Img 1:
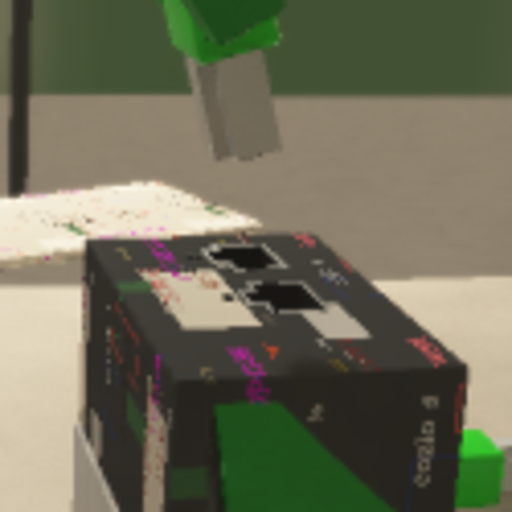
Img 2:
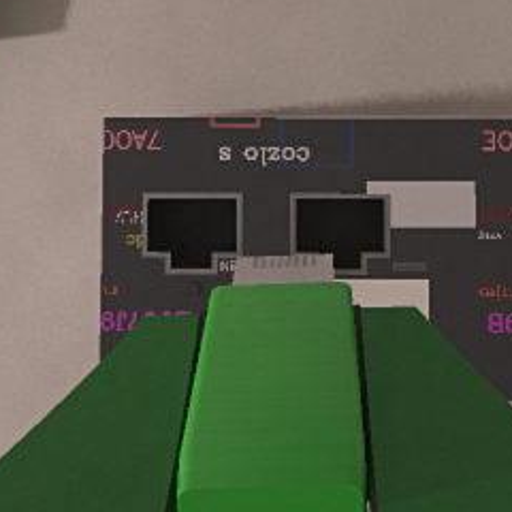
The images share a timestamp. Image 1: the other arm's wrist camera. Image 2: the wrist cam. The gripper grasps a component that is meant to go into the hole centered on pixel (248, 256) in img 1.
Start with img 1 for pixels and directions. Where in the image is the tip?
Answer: x=247, y=146

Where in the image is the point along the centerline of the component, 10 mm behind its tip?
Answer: x=233, y=79

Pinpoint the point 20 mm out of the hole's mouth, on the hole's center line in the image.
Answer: x=255, y=127

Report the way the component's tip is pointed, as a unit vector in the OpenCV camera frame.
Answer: [0.22, 0.95, 0.22]

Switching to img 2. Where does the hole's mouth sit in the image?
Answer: x=192, y=225

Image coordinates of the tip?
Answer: x=285, y=280

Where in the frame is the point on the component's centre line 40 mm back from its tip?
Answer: x=277, y=447

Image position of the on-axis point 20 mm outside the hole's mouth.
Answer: x=172, y=237

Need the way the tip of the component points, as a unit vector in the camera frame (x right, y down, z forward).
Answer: [-0.01, -0.17, 0.99]

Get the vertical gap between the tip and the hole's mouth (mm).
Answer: 20 mm

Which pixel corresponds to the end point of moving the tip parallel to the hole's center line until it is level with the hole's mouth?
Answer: x=293, y=263

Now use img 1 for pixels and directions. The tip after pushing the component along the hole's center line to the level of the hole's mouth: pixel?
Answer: x=240, y=284

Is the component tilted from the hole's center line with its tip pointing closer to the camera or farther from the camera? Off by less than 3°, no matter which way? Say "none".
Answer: farther

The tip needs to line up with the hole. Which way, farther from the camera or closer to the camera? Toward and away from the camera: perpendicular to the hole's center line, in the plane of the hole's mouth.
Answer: farther

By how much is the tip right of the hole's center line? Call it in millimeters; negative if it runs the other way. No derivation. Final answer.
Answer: -1

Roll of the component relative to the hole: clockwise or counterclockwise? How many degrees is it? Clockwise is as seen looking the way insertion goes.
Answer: counterclockwise, 1.9°

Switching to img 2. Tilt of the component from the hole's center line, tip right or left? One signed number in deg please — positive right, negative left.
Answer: -1.7

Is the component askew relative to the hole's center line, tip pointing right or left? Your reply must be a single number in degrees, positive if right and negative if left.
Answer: -1.7
